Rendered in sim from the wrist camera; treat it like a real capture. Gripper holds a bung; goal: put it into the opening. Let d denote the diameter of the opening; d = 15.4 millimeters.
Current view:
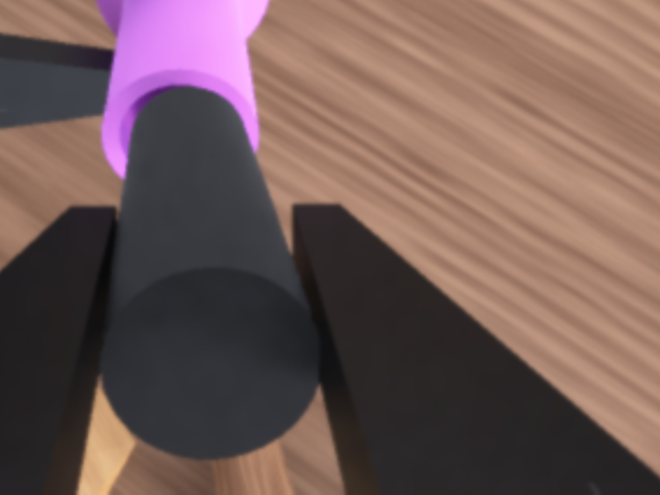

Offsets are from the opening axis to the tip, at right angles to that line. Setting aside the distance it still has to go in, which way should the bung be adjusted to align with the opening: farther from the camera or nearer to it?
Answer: Farther

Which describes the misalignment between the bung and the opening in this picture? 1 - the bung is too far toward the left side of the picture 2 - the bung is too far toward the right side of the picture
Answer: 2

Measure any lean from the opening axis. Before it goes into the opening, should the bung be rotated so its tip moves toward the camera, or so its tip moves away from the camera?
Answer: It should be rotated so its tip moves toward the camera.

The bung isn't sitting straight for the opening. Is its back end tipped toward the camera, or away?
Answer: Toward

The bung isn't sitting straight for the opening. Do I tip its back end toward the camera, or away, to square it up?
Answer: Away

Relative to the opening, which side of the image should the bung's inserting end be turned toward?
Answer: Right
